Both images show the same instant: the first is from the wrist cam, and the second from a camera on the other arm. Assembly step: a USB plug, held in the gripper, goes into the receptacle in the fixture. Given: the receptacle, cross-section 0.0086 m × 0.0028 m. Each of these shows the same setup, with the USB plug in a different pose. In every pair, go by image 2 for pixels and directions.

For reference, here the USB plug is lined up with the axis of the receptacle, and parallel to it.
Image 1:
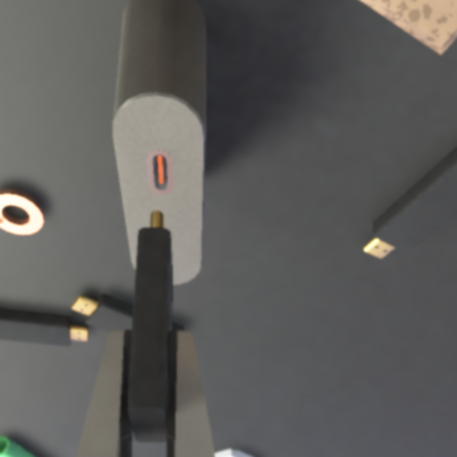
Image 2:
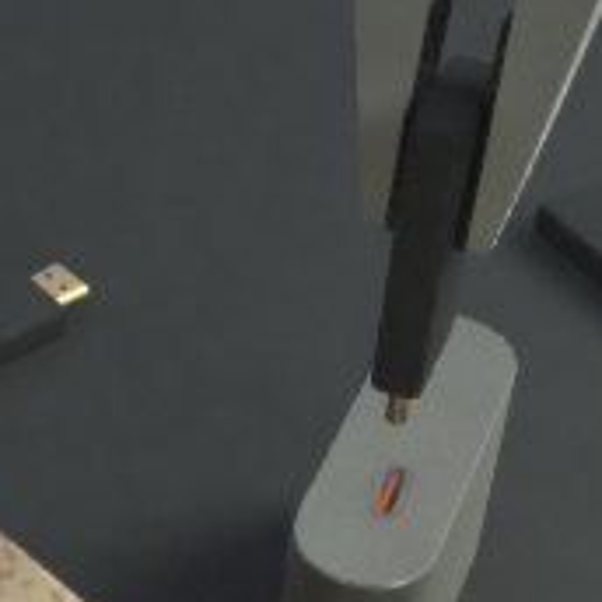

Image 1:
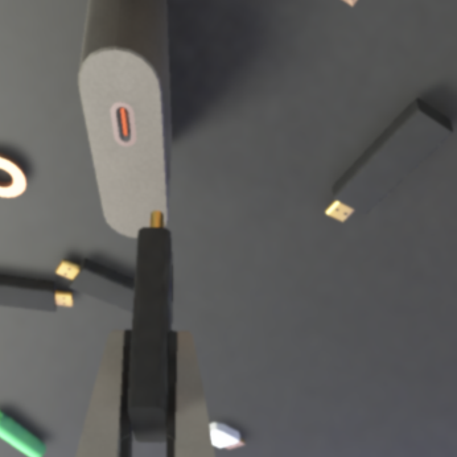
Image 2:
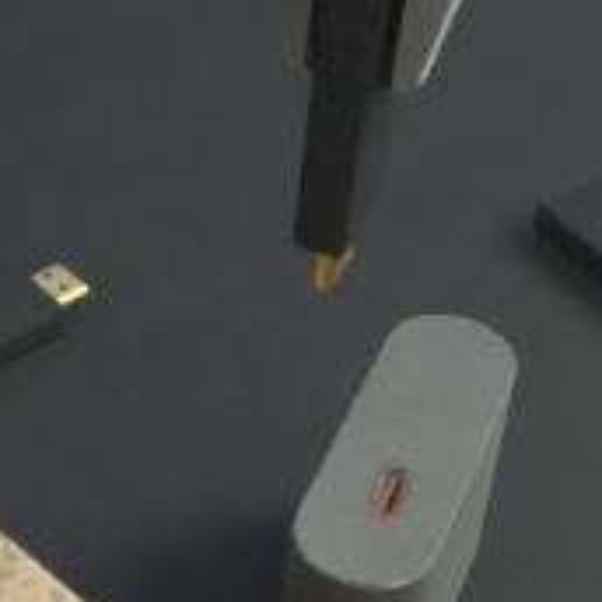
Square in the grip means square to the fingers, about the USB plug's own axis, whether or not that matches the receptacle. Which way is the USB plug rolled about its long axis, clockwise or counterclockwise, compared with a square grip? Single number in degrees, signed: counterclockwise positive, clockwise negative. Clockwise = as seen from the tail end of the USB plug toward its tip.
0
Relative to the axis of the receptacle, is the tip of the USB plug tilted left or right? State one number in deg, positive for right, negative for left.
0
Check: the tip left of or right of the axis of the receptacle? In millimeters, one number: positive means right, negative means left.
-10.2
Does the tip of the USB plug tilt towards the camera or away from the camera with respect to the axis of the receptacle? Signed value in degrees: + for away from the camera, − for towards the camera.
0
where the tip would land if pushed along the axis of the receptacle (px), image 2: (300, 497)
